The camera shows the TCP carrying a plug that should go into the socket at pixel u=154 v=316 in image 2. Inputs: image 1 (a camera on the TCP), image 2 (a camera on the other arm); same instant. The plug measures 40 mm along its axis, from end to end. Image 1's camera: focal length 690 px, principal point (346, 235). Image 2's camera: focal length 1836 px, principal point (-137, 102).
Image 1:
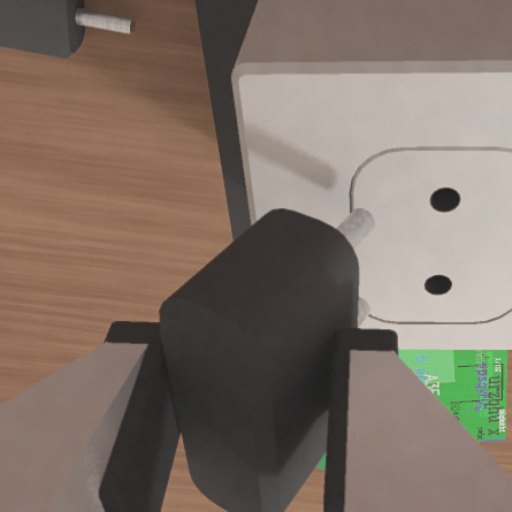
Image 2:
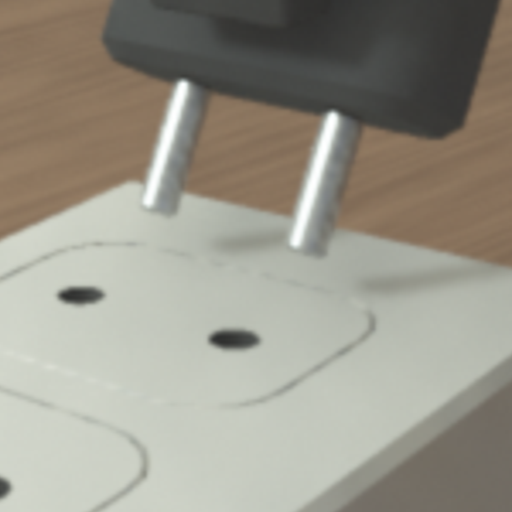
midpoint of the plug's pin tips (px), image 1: (362, 263)
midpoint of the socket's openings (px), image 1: (441, 244)
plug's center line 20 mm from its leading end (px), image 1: (298, 337)
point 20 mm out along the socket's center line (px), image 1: (451, 328)
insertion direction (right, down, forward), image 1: [0.03, -0.62, 0.78]
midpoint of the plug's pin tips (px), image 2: (227, 233)
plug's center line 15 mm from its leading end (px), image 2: (267, 98)
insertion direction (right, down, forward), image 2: [0.07, 0.96, 0.29]
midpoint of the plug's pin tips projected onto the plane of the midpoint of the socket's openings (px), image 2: (228, 274)
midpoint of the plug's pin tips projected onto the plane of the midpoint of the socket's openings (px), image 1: (363, 246)
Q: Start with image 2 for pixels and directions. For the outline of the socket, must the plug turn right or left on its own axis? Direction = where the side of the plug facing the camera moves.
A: right
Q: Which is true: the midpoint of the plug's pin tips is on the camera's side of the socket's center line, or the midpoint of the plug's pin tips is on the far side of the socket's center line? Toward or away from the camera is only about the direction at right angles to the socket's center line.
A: far side
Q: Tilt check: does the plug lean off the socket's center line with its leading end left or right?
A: left
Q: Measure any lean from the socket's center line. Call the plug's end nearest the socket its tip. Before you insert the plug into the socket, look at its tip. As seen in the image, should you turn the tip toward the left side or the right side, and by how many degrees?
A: The right side, 17 degrees
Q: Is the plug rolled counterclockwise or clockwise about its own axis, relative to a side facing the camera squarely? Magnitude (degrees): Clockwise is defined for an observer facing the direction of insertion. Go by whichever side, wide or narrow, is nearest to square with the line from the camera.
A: 33 degrees clockwise
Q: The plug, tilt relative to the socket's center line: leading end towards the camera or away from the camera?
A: towards
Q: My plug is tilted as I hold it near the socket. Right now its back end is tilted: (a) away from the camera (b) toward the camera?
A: a
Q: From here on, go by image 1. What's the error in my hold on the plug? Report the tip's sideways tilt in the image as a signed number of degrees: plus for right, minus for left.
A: 28°
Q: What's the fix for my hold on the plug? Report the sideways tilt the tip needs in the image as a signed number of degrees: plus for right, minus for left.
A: -28°
